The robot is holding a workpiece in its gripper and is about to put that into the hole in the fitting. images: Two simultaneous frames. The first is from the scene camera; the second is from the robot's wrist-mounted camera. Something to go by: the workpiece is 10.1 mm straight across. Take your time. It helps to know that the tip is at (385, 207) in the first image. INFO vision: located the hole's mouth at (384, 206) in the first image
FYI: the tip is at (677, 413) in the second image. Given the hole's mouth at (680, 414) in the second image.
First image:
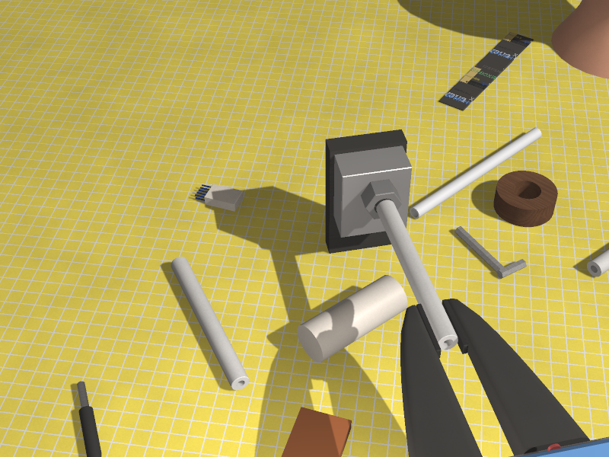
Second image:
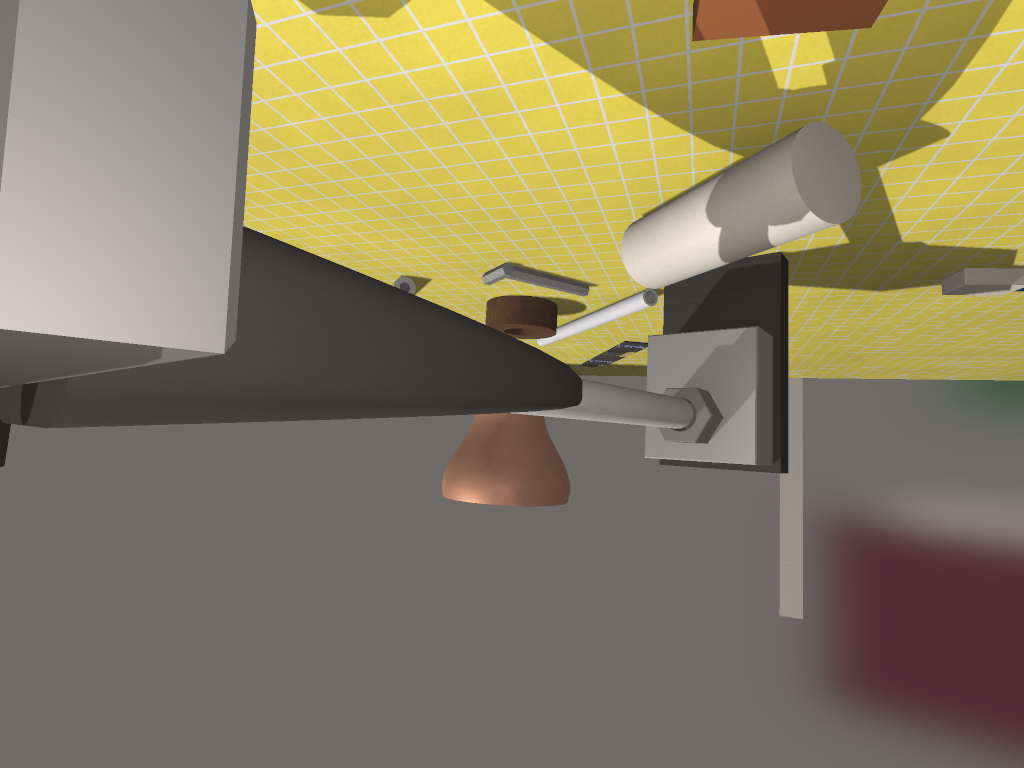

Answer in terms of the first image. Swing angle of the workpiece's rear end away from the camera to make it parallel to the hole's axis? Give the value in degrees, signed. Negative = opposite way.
0
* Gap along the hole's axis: 0.4 mm
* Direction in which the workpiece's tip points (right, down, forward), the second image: [0.66, 0.10, 0.74]
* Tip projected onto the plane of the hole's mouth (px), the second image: (678, 413)
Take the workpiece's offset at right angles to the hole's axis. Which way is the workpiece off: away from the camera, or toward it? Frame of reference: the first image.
away
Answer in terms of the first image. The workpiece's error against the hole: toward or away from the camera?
Away
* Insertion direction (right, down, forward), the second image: [0.63, 0.12, 0.77]
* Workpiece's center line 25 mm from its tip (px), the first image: (399, 238)
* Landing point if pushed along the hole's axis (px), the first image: (385, 206)
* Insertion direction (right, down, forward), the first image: [-0.19, -0.67, 0.72]
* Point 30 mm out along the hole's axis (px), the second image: (638, 406)
